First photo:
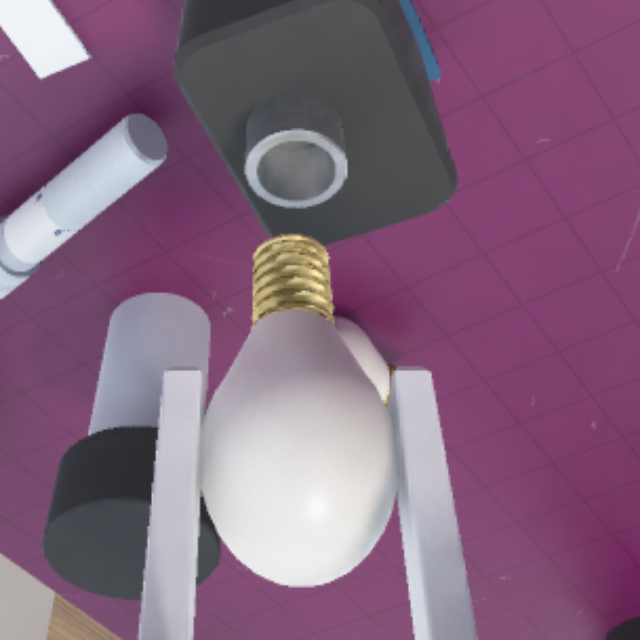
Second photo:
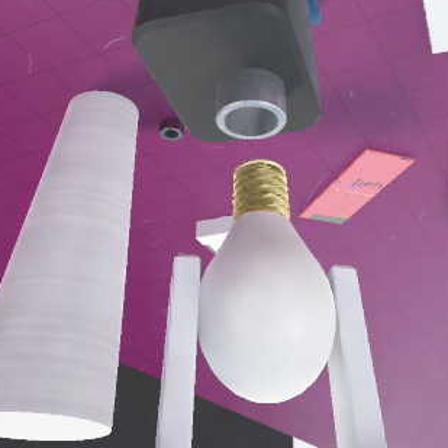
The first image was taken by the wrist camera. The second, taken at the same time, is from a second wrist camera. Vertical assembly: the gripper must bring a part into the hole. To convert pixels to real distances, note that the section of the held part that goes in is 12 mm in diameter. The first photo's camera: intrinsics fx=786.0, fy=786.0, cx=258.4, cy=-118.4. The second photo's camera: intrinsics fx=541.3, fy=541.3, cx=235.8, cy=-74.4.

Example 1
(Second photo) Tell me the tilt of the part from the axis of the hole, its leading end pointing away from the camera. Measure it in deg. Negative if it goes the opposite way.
+7.6

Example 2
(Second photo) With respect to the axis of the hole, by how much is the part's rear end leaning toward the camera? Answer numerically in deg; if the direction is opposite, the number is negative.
+7.6

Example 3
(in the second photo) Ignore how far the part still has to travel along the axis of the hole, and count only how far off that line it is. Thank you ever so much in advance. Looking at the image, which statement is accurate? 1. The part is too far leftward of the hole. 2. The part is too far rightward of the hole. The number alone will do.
2

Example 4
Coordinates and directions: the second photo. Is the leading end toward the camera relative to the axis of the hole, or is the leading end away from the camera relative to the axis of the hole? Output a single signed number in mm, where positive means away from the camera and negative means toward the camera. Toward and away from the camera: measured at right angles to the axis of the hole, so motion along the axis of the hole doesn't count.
-2.9

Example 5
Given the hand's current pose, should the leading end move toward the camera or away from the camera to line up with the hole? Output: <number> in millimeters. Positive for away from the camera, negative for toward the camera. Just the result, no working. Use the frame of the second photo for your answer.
+2.9

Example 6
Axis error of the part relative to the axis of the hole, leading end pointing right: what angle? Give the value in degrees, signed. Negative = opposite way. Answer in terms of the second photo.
-1.0
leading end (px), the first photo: (290,255)
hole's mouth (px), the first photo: (296,171)
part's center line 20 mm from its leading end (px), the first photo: (296,395)
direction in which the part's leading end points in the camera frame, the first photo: [0.00, -0.53, 0.85]
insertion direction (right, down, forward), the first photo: [0.00, -0.41, 0.91]
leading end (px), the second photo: (259,173)
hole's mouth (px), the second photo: (250,121)
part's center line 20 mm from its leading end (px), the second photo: (263,270)
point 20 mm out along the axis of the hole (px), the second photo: (251,206)
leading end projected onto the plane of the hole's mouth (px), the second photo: (258,115)
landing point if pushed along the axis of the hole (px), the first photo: (288,185)
